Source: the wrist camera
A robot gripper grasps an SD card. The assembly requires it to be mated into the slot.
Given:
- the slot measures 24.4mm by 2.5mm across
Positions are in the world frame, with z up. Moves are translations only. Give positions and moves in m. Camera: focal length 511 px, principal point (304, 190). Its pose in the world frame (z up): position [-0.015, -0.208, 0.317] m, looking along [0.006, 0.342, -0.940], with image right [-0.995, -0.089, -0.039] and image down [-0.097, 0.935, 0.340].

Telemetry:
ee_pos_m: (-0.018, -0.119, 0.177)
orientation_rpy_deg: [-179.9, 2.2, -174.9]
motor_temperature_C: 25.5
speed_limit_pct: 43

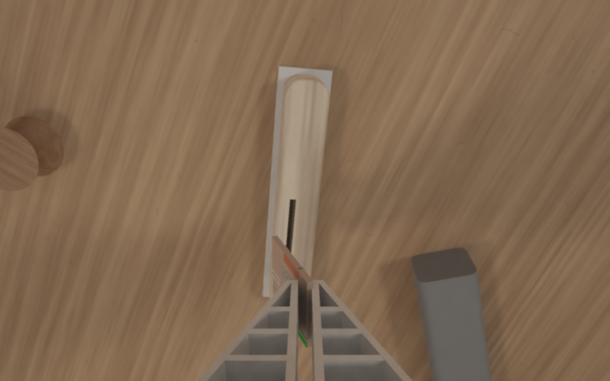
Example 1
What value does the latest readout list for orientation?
[-179.9, 2.2, -174.9]

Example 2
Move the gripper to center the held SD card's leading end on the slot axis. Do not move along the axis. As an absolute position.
(-0.025, -0.123, 0.176)

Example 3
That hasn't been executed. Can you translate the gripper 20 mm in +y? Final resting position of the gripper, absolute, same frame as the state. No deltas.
(-0.018, -0.099, 0.177)
